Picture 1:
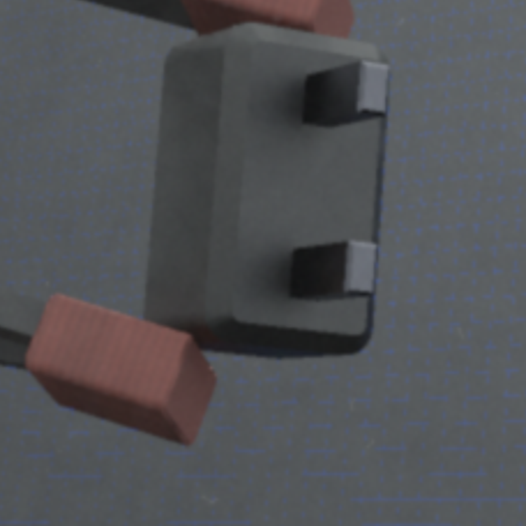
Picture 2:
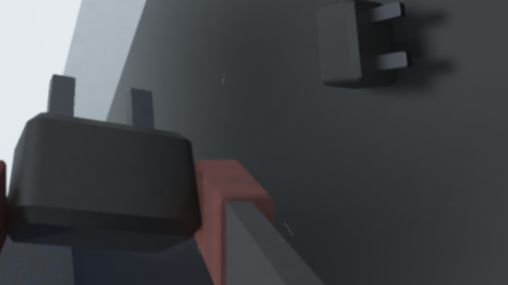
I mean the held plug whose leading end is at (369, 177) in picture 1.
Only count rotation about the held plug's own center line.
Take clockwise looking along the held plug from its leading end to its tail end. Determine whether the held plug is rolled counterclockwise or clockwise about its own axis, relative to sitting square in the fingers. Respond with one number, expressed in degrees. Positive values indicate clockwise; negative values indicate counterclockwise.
-18

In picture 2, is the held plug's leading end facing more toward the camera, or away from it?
Away
